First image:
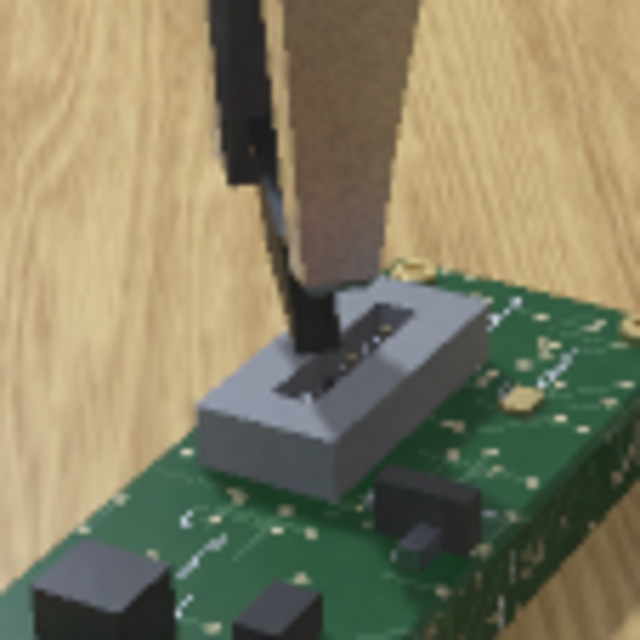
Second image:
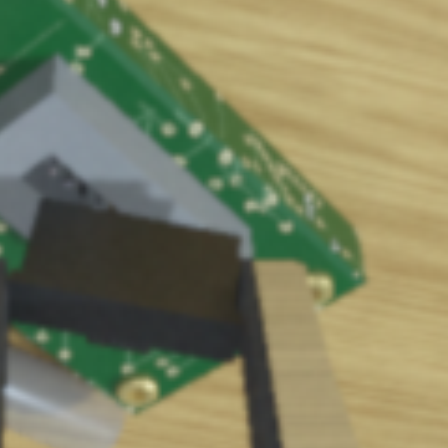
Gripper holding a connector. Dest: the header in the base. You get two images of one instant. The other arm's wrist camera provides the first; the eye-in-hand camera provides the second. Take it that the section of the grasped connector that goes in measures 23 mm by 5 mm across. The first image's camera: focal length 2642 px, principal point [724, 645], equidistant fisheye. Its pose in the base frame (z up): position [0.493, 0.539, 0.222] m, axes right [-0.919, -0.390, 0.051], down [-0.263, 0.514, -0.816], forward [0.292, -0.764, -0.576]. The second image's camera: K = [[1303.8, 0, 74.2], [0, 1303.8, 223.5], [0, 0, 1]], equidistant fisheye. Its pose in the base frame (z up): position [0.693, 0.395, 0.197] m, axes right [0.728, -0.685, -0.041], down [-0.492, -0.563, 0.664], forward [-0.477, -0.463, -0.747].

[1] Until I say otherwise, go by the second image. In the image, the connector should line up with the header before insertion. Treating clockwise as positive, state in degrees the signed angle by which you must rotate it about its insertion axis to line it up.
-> +40°
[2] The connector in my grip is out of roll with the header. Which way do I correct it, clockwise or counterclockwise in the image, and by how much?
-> Clockwise, by 40°.
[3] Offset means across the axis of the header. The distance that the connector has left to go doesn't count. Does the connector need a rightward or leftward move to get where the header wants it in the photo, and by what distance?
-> Leftward, 3.9 mm
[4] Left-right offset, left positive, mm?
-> -3.9 mm
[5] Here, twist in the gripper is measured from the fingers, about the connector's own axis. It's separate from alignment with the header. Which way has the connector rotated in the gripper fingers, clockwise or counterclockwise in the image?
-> Clockwise
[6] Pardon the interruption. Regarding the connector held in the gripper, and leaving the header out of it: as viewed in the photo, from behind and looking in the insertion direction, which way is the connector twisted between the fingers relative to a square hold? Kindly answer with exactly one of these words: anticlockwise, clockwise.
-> clockwise
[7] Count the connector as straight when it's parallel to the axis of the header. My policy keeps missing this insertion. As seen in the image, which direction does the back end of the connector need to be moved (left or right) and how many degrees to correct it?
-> Right, 5 degrees
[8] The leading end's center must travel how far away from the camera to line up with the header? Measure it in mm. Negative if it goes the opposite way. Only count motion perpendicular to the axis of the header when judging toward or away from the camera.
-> +3.7
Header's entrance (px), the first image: [346, 351]
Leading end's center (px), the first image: [302, 295]
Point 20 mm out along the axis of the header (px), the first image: [343, 186]
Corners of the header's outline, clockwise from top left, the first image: [270, 392], [378, 301], [419, 311], [313, 404]
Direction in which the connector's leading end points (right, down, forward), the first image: [0.00, 0.74, 0.68]
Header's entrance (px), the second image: [104, 222]
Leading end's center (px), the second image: [138, 232]
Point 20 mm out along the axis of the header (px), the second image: [99, 347]
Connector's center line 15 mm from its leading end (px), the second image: [123, 317]
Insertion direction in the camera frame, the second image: [0.04, -0.66, 0.75]
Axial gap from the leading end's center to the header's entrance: 5.6 mm
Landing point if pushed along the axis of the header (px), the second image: [138, 199]
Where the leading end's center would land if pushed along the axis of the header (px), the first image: [304, 340]
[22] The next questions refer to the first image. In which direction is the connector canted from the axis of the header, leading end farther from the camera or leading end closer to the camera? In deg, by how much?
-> Farther, 7°
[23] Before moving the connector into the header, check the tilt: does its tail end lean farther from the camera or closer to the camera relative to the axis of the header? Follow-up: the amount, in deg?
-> Closer, 7°
